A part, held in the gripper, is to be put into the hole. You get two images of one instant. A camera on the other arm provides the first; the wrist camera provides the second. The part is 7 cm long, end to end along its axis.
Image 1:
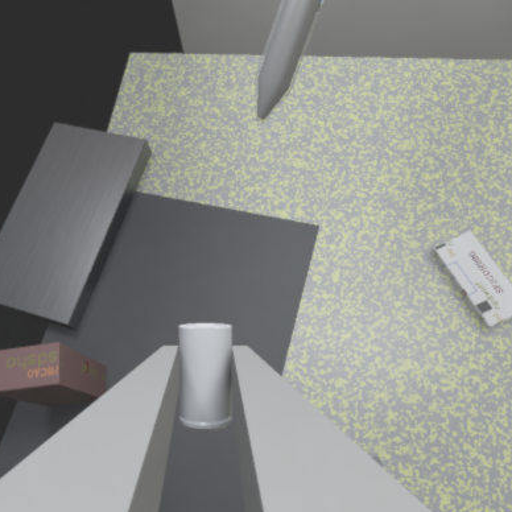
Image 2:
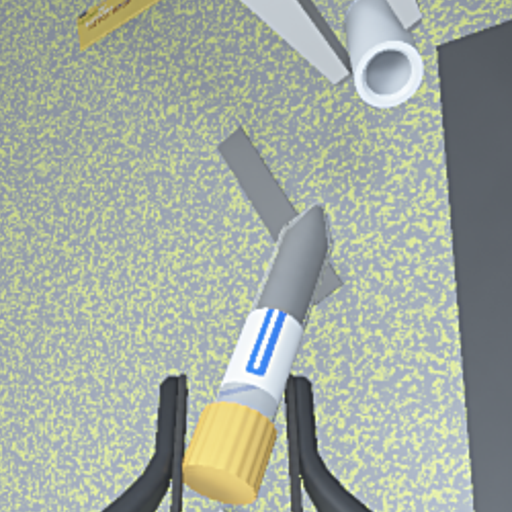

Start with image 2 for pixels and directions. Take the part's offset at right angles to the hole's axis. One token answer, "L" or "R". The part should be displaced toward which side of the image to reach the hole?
R
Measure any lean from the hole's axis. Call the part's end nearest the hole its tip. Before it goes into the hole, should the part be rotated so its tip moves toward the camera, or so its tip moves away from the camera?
It should be rotated so its tip moves away from the camera.
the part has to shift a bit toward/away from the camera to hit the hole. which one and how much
away, 9 mm
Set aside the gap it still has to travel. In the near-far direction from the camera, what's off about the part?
It's too near the camera.
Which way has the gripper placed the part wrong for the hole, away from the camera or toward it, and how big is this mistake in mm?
Toward the camera, 9 mm.
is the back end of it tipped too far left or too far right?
left
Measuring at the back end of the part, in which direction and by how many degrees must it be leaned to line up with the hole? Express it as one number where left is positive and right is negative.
-20°
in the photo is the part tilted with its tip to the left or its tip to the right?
right
